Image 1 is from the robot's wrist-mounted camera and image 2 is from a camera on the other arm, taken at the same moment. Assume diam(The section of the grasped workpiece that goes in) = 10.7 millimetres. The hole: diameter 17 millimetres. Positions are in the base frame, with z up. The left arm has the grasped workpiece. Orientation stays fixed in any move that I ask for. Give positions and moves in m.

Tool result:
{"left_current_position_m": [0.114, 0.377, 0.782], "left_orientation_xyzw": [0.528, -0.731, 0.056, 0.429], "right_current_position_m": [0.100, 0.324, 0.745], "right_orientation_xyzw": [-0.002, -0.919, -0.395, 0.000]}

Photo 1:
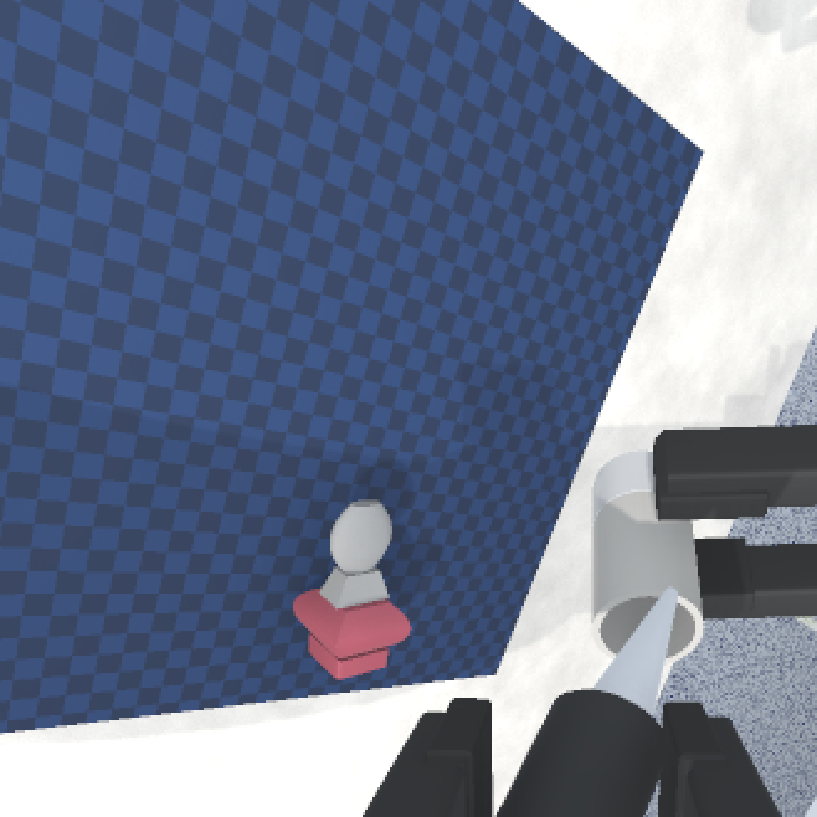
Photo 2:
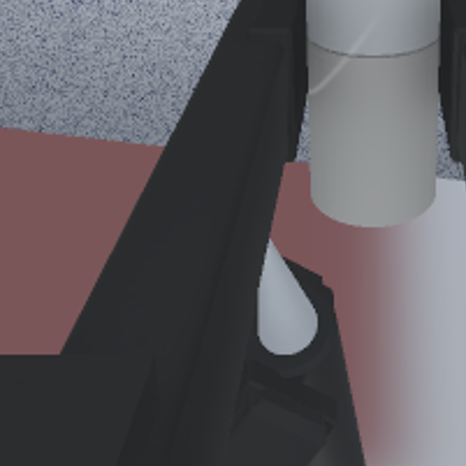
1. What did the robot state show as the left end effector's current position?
[0.114, 0.377, 0.782]

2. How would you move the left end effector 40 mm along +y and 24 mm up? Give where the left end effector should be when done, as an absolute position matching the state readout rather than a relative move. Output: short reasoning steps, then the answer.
Now at [0.114, 0.377, 0.782]
Move by [0.000, 0.040, 0.024]
x: 0.114 + 0.000 = 0.114
y: 0.377 + 0.040 = 0.417
z: 0.782 + 0.024 = 0.806
Answer: [0.114, 0.417, 0.806]
